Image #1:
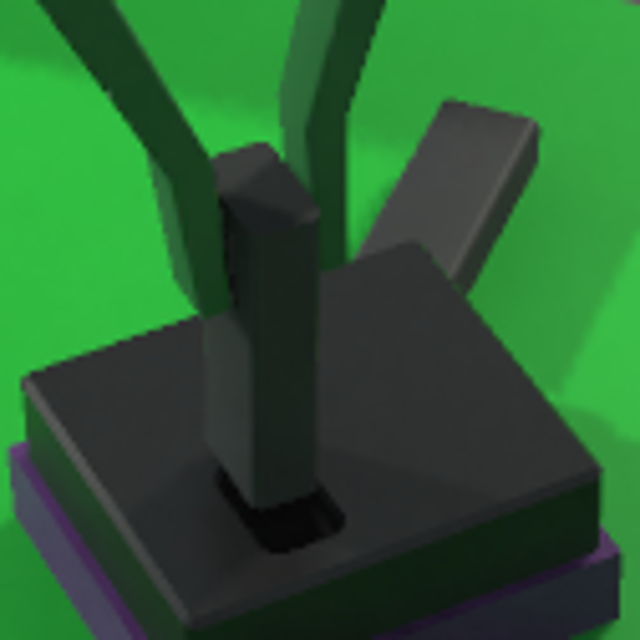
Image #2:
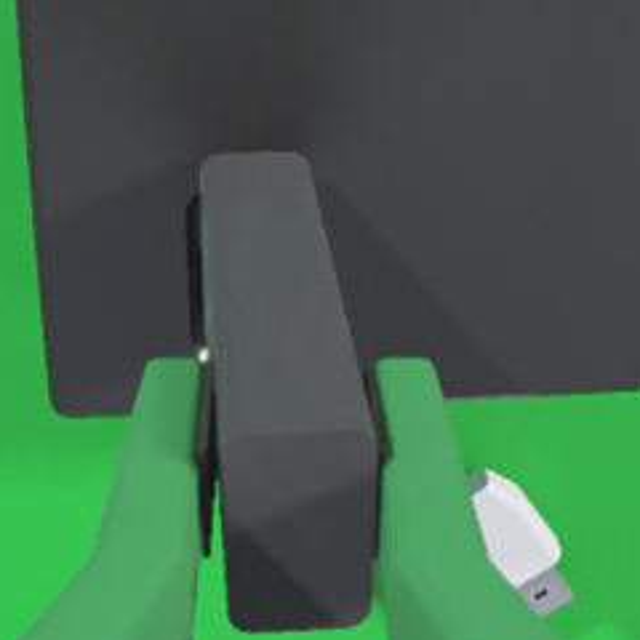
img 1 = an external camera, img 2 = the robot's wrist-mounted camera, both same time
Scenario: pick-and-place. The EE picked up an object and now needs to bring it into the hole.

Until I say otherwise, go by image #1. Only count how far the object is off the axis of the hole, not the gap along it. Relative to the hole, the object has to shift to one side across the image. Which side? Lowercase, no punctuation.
right
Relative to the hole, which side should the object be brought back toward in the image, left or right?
Right
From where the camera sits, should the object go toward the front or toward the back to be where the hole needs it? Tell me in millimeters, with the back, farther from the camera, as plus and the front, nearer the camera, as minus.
-6.1 mm
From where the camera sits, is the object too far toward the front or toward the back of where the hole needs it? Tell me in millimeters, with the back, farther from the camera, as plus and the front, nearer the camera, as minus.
+6.1 mm
